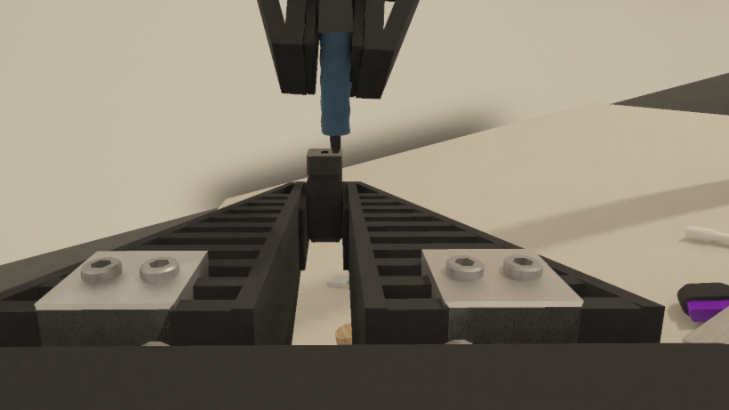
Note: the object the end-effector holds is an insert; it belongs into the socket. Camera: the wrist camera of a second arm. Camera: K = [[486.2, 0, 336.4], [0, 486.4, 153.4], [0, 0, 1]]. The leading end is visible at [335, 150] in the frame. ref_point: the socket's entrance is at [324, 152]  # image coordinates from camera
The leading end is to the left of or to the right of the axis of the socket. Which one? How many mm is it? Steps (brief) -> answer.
Leading end at [335, 150], socket at [324, 152]
Gap along the axis ≈ 12.1 mm
Pushed straight in, it lands at [335, 218]
Its miss has a component of 9.6 px to the right
Scale that way ≈ 4.21 px/mm
Offset = 9.6 / 4.21 = 2.3 mm
Answer: 2.3 mm right

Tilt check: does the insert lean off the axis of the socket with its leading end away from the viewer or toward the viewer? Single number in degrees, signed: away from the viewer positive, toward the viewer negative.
16

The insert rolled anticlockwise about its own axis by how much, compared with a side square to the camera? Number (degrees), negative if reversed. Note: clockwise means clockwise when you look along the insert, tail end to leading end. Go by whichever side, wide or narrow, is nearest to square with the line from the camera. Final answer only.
4

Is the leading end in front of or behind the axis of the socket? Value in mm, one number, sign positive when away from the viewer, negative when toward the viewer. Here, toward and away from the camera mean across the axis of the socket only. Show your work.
Leading end at [335, 150], socket at [324, 152]
Gap along the axis ≈ 12.1 mm
Pushed straight in, it lands at [335, 218]
Its miss has a component of 61.7 px toward the viewer
Scale that way ≈ 1.01 px/mm
Offset = 61.7 / 1.01 = 61.1 mm
Answer: -61.1
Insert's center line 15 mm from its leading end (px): [334, 65]
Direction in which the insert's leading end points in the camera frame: [0.00, 0.89, 0.46]
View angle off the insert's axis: 63°
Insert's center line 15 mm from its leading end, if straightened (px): [334, 61]
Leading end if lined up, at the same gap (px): [324, 111]
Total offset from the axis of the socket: 61.3 mm
